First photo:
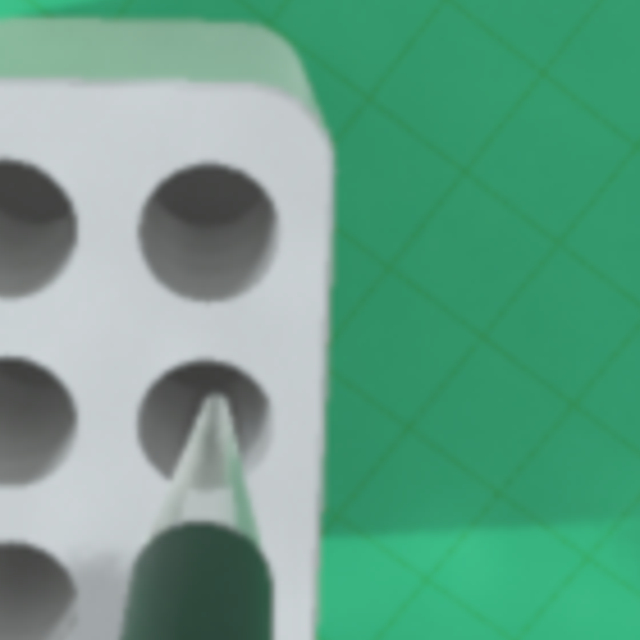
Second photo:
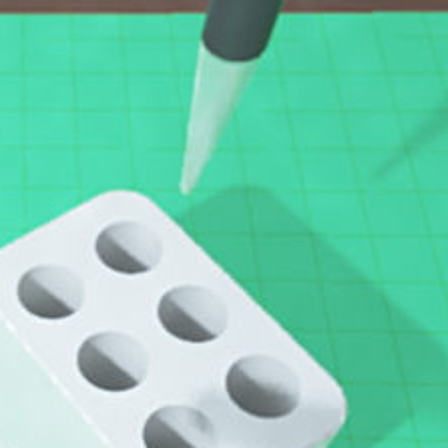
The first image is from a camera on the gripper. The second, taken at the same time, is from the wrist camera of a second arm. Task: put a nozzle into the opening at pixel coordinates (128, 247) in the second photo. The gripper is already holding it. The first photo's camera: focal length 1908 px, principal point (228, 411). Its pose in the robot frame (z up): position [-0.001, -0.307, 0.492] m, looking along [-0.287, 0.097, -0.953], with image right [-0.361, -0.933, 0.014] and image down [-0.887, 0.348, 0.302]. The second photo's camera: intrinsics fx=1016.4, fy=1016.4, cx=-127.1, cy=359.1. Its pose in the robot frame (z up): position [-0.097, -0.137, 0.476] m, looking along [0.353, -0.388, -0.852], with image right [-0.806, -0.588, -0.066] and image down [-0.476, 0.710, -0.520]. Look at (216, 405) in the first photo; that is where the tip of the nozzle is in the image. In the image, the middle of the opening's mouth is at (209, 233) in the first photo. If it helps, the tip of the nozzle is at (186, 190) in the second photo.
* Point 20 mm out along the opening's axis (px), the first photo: (209, 273)
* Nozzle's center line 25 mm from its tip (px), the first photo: (208, 498)
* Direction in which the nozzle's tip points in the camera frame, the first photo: [0.02, -0.34, 0.94]
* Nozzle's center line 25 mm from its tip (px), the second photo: (212, 109)
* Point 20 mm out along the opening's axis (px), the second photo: (141, 194)
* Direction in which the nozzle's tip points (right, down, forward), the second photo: [0.07, 0.47, 0.88]
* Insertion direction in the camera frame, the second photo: [0.07, 0.52, 0.85]
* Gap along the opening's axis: 32 mm
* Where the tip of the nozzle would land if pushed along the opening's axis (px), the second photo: (160, 276)
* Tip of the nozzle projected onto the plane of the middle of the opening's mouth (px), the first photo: (214, 325)
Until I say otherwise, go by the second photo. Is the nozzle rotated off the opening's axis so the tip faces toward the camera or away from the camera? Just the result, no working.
Away
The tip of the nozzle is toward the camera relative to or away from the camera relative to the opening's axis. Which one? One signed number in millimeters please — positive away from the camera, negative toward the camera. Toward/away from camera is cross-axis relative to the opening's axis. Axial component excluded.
-6
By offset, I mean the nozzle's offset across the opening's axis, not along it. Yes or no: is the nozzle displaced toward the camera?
Yes
